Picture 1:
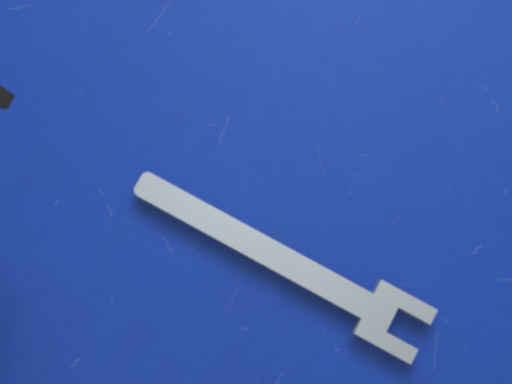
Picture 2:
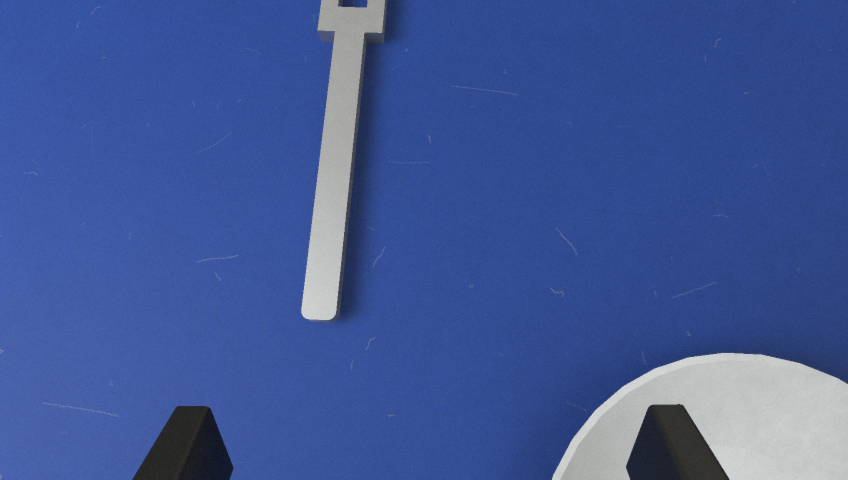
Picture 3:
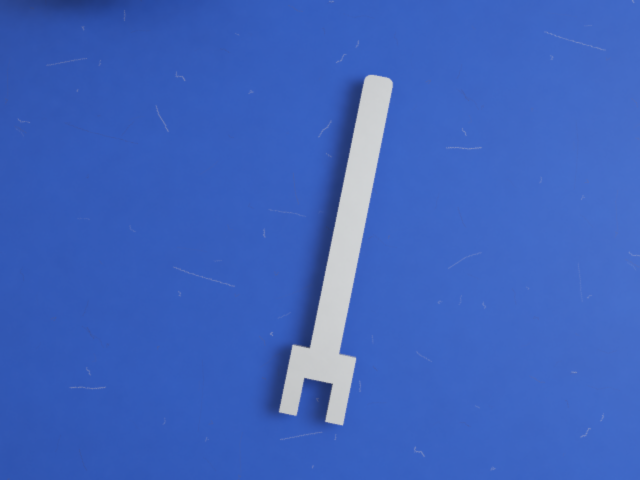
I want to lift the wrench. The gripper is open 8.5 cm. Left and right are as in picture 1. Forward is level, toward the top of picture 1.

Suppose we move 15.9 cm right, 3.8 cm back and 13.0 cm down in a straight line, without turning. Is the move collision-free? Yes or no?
No
